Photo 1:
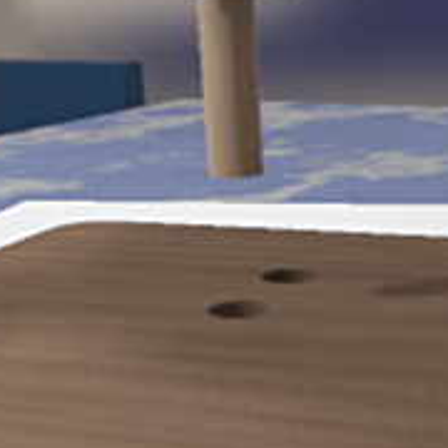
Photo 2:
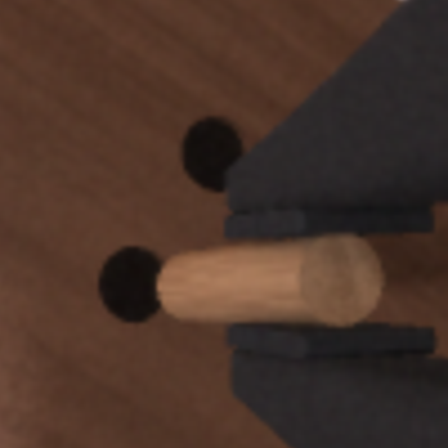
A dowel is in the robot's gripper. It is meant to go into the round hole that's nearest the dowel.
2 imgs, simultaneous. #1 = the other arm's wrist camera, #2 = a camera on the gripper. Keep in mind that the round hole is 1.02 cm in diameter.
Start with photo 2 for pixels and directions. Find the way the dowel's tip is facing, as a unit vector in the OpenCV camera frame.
[-0.18, 0.05, 0.98]
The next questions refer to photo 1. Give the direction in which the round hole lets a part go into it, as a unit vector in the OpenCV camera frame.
[0.03, 0.93, 0.36]
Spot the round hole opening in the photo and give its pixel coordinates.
(240, 309)
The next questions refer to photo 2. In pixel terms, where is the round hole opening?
(136, 284)
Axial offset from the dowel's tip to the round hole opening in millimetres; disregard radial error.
20.4 mm
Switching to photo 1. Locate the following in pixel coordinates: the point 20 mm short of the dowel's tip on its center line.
(227, 29)
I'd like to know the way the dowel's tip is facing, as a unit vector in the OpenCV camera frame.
[0.03, 0.93, 0.36]
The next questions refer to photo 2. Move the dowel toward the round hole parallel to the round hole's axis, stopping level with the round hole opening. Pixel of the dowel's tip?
(140, 288)
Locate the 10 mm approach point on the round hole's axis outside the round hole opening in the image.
(159, 283)
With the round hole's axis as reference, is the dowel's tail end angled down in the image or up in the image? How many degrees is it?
0°
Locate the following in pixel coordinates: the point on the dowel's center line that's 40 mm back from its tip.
(338, 279)
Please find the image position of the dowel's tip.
(190, 286)
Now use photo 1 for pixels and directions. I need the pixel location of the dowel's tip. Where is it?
(236, 173)
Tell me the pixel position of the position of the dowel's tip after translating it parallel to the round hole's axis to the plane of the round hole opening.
(244, 309)
